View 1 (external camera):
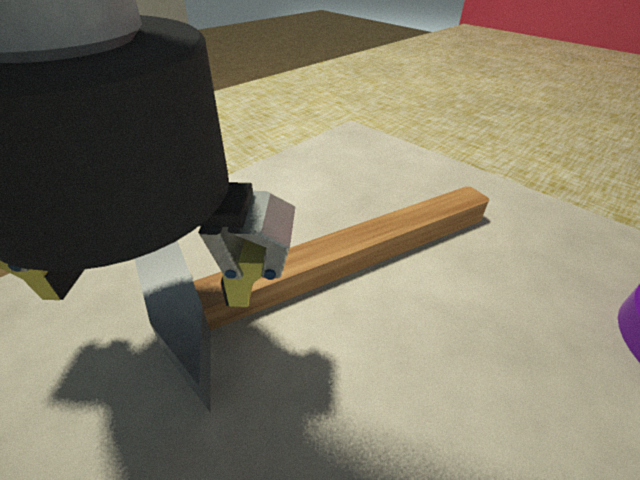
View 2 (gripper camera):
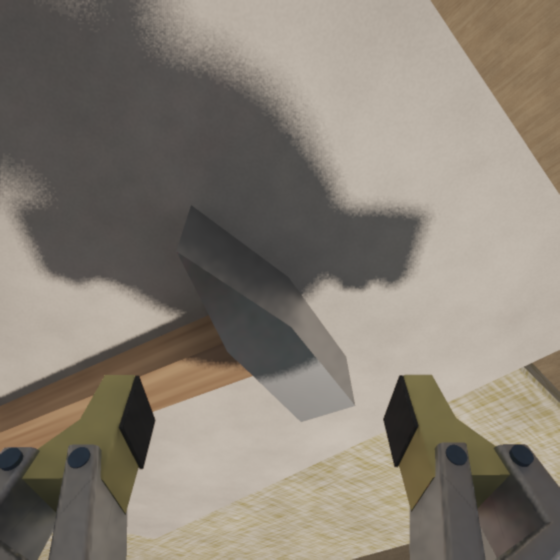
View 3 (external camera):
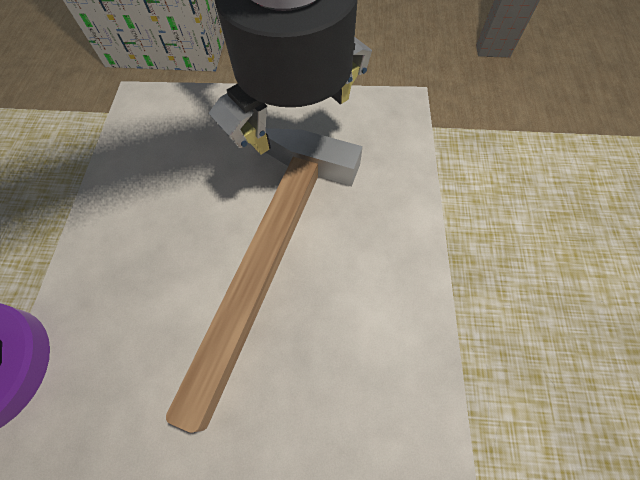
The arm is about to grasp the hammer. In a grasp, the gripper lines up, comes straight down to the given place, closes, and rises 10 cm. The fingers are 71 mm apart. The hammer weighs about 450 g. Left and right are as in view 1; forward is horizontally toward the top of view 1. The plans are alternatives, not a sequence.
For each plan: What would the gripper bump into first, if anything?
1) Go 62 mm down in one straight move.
The table
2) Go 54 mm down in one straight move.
The table
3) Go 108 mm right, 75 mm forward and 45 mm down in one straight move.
The hammer
